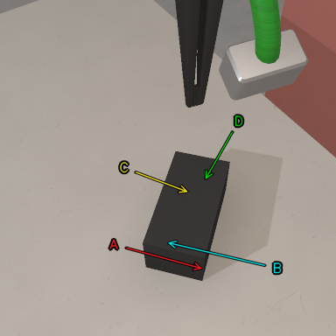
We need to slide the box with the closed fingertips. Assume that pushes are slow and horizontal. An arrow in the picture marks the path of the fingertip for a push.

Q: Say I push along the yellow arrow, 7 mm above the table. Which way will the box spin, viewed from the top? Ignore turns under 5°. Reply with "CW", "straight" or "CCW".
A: CW
